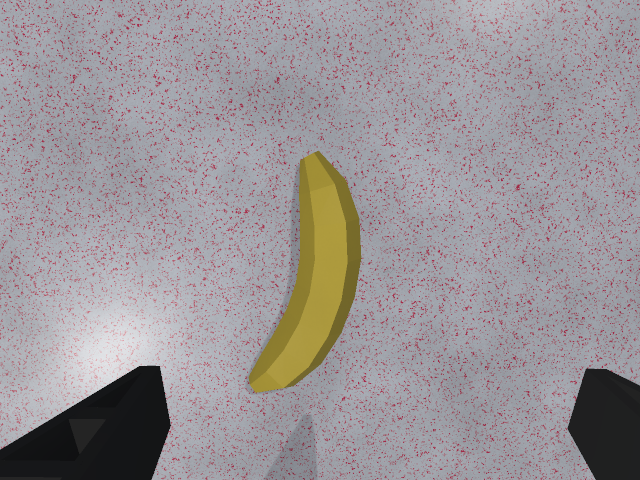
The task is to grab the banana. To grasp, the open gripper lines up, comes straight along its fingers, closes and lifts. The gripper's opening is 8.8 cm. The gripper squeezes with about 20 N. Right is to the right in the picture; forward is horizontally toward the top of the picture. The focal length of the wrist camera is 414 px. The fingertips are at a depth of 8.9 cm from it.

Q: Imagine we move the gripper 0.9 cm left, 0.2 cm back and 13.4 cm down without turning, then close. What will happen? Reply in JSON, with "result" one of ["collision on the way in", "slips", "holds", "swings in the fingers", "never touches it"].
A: {"result": "holds"}

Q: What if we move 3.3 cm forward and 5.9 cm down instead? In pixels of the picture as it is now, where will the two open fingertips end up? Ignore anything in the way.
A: (225, 221) and (480, 221)

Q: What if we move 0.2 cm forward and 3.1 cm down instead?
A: (206, 334) and (511, 336)

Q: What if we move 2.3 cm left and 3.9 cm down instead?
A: (139, 331) and (423, 333)

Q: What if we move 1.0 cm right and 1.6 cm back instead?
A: (216, 467) and (617, 470)

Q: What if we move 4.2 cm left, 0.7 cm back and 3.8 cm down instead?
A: (76, 356) and (361, 358)

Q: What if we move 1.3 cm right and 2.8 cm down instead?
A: (248, 345) and (560, 347)

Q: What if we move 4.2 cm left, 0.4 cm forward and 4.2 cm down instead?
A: (82, 317) and (360, 319)
